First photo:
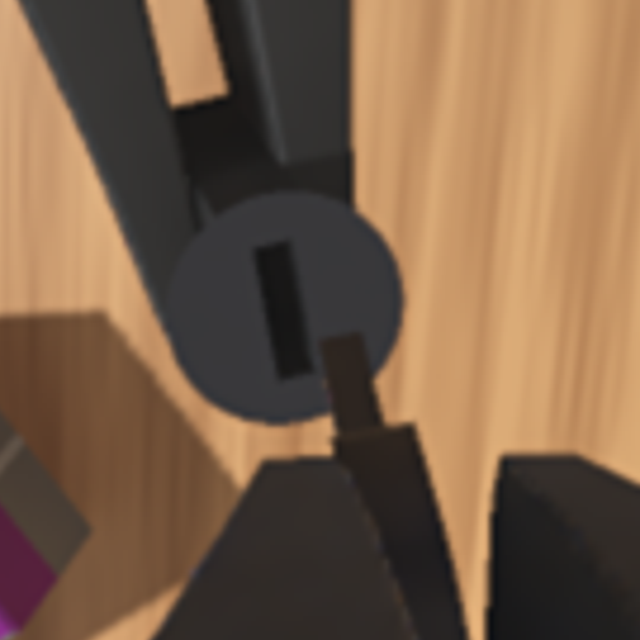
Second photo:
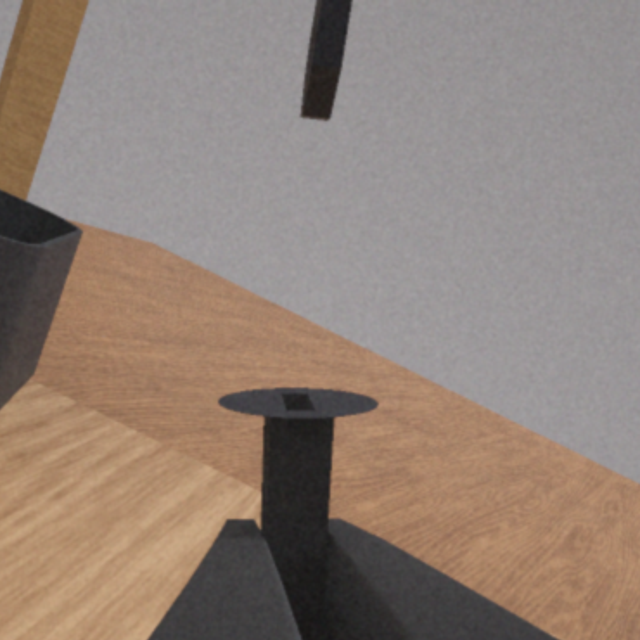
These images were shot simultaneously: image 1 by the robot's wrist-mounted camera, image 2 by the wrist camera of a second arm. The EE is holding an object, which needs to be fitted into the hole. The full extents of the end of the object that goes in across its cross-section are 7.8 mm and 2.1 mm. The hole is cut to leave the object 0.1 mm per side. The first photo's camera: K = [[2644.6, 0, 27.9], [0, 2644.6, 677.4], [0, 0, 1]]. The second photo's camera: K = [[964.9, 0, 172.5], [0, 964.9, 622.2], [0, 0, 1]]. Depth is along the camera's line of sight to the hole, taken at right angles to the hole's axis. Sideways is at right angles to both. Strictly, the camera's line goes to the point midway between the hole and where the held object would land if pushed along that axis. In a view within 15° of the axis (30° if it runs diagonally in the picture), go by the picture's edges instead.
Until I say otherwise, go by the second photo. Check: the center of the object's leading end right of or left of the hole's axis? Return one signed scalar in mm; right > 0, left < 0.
0
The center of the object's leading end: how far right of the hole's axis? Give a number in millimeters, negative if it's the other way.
0
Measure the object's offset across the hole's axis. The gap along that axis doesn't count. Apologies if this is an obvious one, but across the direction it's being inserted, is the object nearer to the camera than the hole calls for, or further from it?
nearer
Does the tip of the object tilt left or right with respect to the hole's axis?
Left
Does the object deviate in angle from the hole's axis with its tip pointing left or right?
Left
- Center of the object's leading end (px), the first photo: [348, 390]
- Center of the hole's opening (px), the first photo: [285, 310]
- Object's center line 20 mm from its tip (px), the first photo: [383, 547]
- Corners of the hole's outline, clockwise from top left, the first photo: [251, 248], [293, 238], [318, 371], [277, 381]
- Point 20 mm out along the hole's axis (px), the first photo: [352, 422]
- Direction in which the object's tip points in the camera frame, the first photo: [0.03, -0.43, 0.90]
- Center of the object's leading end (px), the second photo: [315, 118]
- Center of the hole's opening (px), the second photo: [297, 402]
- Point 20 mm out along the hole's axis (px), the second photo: [308, 145]
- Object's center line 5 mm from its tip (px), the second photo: [326, 42]
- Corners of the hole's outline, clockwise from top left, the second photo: [280, 393], [307, 393], [315, 411], [286, 411]
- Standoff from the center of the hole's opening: 22 mm
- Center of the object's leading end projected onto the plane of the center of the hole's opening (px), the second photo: [301, 407]
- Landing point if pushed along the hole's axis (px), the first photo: [274, 272]
